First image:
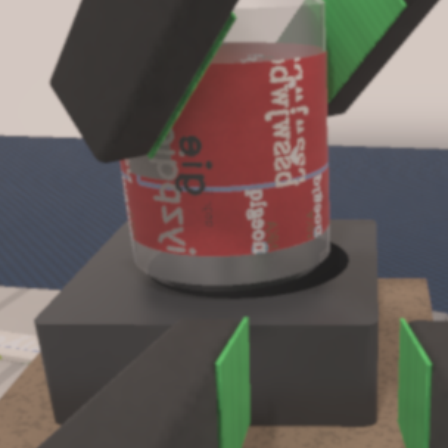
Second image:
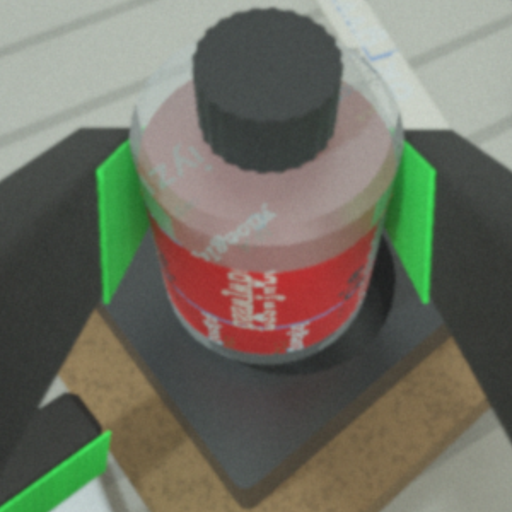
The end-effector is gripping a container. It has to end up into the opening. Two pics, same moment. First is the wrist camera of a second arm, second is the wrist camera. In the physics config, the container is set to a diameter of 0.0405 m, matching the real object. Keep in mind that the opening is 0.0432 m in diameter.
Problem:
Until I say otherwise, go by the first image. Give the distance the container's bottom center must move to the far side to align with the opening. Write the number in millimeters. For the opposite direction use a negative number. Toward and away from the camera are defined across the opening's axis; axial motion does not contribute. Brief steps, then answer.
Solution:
The first image: bottom at (233, 259), opening at (249, 261)
The second image: bottom at (267, 270), opening at (290, 272)
Let g be the gap along the axis, d the offset away from the first image's camera, and s the offset to the right in the first image
s ≈ -3.3 mm
In the first image it looks 0.6 mm out along the axis: 0.94 g + 0.33 d = 0.6
In the second image it looks -4.9 mm across the axis (right is positive): 0.61 d + 0.79 s = -4.9
Solving: g = 2.0 mm, d = -3.8 mm
=> 3.8
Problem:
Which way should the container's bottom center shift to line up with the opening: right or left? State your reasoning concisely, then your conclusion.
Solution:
Bottom at (233, 259), opening at (249, 261)
Gap along the axis ≈ 1.9 mm
Pushed straight in, it lands at (234, 267)
Its miss has a component of 15.6 px left
Scale that way ≈ 4.7 px/mm
Offset = 15.6 / 4.7 = 3.3 mm
=> right
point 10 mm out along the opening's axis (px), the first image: (246, 215)
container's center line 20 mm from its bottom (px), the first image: (226, 163)
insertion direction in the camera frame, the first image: [0.01, 0.89, 0.45]
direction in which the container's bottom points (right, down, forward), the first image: [0.01, 0.89, 0.45]
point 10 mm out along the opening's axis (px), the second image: (292, 249)
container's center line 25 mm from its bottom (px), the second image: (267, 207)
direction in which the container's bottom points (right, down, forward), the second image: [-0.03, 0.55, 0.83]
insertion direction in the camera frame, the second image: [-0.03, 0.55, 0.83]
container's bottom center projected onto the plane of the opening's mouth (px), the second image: (267, 274)
